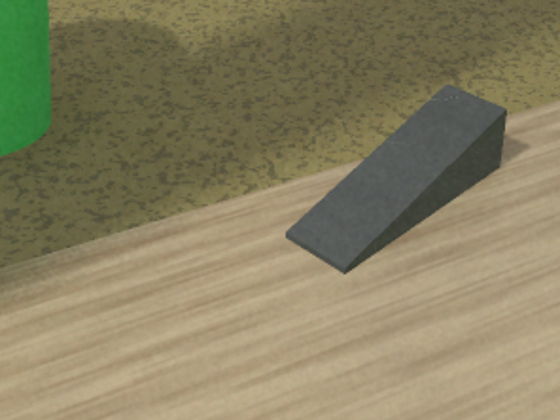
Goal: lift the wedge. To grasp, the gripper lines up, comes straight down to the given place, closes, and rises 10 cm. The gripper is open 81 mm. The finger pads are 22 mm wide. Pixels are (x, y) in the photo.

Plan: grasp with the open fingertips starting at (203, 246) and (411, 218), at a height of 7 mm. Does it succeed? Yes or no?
No
